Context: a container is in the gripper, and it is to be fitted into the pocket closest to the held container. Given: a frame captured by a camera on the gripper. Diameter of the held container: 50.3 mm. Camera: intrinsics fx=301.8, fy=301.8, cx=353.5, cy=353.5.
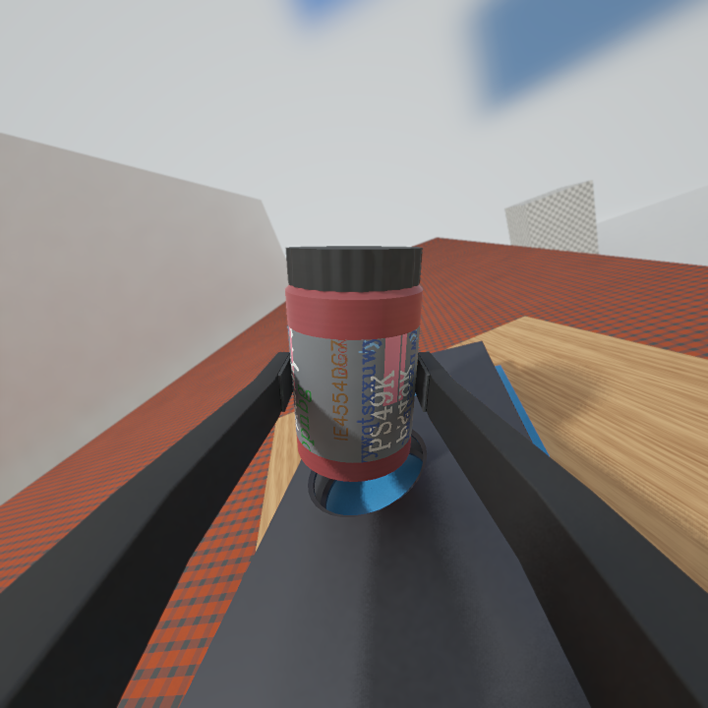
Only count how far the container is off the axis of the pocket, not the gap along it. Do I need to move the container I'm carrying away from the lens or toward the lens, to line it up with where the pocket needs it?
I need to move it toward the lens.

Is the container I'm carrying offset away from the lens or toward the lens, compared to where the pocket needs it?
It's offset away from the lens.

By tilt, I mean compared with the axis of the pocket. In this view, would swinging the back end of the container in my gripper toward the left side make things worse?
No

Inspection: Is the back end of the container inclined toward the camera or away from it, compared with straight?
The back end is inclined 6° toward the camera.

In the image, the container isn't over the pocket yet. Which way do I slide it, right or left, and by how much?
Right, 1.4 mm

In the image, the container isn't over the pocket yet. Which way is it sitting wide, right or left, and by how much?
Left, 1.4 mm
